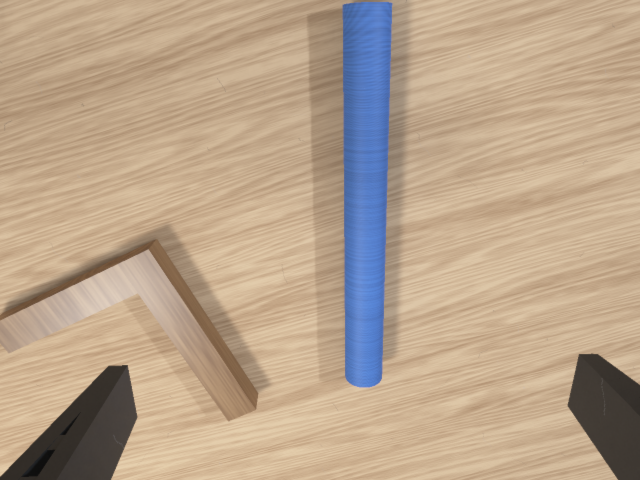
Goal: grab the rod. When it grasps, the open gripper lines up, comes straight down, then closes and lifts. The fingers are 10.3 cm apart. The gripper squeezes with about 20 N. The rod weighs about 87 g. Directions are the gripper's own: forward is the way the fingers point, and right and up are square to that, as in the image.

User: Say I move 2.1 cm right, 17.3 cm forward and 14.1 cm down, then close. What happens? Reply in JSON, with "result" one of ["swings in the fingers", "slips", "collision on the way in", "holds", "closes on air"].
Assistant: {"result": "closes on air"}

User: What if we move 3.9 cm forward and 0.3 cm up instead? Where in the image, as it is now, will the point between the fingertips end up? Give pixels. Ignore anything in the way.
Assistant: [343, 295]
